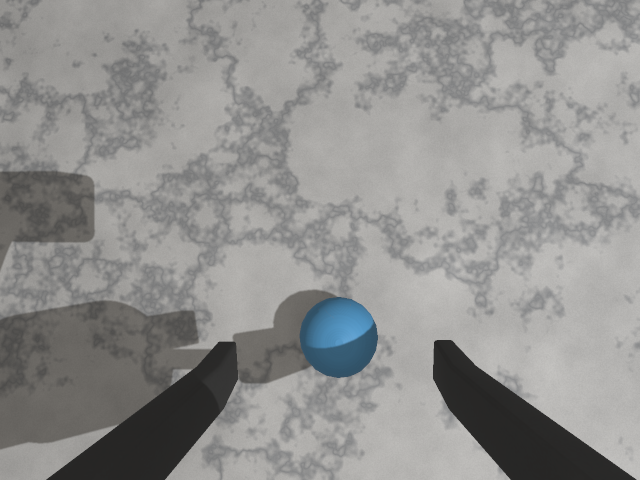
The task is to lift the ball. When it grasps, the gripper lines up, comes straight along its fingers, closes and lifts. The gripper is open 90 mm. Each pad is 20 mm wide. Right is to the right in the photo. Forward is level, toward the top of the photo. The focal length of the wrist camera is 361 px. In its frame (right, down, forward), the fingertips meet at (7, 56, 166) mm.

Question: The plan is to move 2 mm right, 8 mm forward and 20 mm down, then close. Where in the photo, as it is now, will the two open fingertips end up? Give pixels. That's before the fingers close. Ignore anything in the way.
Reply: (252, 335) and (426, 334)

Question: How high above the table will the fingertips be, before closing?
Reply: 39 mm

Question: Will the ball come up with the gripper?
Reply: No.
